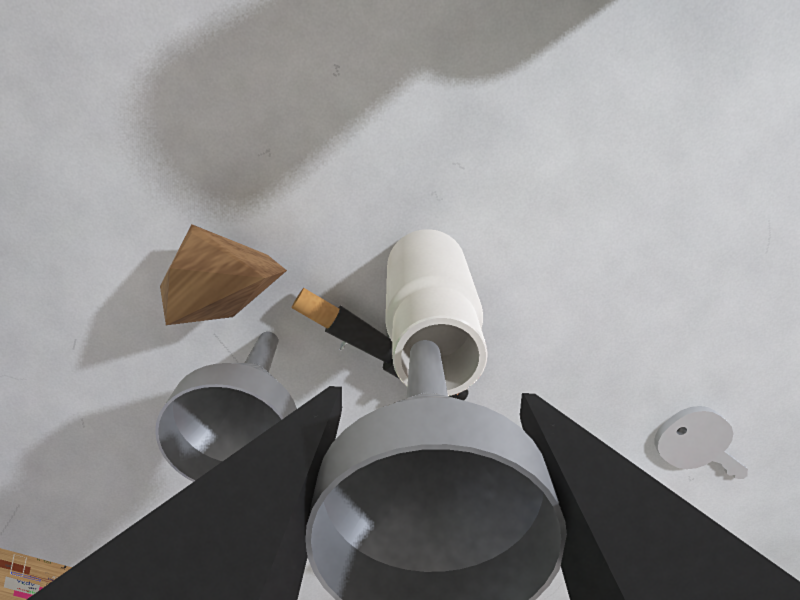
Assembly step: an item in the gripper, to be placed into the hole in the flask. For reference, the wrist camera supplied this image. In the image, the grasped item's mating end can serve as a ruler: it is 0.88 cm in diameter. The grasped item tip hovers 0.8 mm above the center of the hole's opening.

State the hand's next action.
It's lined up and straight, so push it straight in.
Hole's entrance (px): [440, 358]
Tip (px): [425, 353]
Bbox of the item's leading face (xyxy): [410, 340, 440, 366]
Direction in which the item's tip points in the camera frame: [0.02, -0.41, 0.91]
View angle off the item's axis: 29.9°
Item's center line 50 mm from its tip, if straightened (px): [443, 529]
